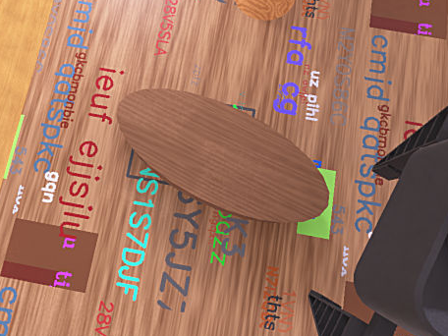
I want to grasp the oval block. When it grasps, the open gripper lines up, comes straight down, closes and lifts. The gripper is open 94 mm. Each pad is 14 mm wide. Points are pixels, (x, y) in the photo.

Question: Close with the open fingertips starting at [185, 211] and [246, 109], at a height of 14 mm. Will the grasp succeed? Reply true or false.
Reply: true
